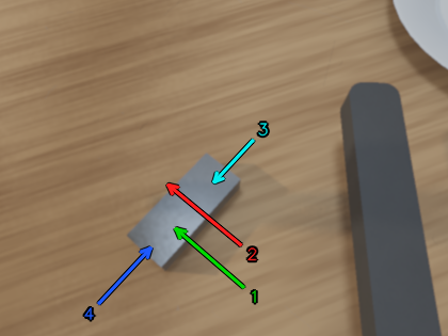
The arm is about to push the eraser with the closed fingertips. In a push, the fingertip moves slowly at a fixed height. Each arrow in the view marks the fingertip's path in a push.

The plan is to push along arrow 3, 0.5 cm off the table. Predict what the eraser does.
It slides along with almost no turn.
